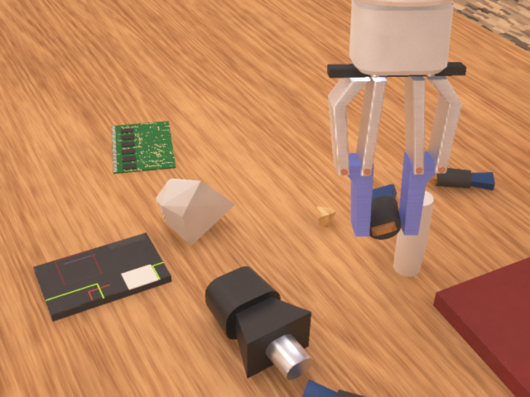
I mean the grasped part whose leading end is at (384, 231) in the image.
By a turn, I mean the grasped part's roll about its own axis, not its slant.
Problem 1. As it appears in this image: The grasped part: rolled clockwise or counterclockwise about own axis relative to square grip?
counterclockwise
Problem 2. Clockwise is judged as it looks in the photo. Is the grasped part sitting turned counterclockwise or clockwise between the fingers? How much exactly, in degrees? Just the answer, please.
21 degrees counterclockwise
